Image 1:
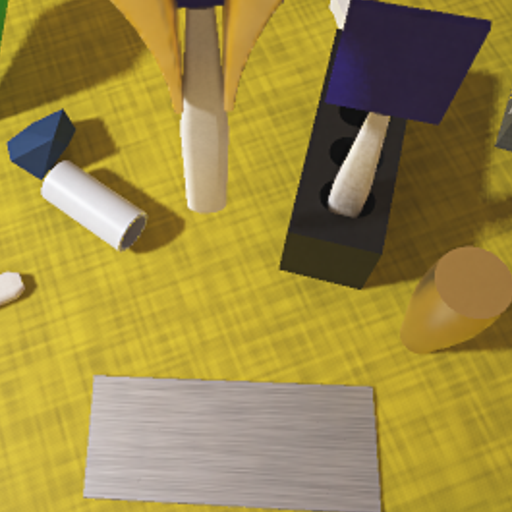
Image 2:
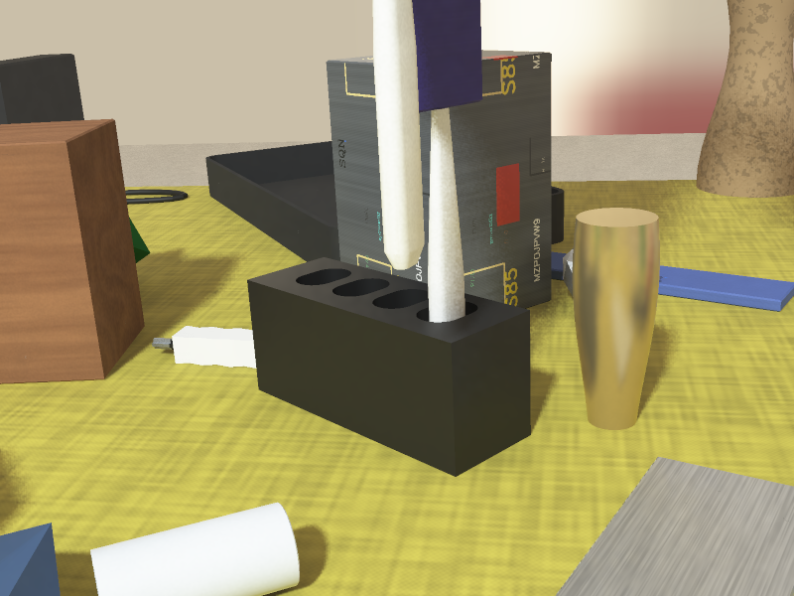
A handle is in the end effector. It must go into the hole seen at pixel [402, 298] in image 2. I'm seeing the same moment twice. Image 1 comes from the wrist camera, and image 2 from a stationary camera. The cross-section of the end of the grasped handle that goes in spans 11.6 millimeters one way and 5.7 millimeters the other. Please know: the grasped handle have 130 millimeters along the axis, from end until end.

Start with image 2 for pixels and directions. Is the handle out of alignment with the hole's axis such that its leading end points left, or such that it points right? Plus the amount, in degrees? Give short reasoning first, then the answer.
Leading end at (405,265)
50 mm back along its center line: (393,22)
If it were straight, that would be at (393,22)
The difference has a component of 0.0 px right
At about 5.06 px/mm, that's 0.0 / 5.06 = 0.0 mm
Its upper end leans asin(0.0 / 50) = 0° that way
Final answer: 0°
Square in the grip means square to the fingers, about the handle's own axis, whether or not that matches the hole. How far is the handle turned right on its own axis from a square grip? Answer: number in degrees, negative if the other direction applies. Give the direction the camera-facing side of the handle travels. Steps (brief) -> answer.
Across its leading end, its midline runs from (398,264) to (412,265)
Square in the fingers, that would run from (398,264) to (412,265)
So it's rolled about 0°
Final answer: 0
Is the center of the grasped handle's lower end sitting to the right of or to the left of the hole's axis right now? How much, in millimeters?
1.2 mm right
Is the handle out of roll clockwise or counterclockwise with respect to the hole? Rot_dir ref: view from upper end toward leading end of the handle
counterclockwise
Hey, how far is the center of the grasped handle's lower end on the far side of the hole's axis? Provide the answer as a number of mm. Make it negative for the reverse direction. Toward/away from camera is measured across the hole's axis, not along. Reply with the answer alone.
-61.1
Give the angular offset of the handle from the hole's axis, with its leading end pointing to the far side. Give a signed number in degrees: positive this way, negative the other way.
0
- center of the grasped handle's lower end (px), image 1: (207,207)
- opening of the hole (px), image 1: (356,154)
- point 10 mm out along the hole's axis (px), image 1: (361,140)
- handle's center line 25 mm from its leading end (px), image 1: (206,168)
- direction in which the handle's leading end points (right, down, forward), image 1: [0.08, 0.41, 0.91]
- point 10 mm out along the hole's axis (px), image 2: (400,265)
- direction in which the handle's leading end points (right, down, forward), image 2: [0.05, 0.95, 0.32]
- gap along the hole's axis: 27.9 mm
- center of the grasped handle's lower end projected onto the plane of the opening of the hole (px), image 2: (411,384)
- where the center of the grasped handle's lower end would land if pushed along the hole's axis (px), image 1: (208,242)
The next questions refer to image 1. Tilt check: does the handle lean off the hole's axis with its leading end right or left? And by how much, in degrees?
0°
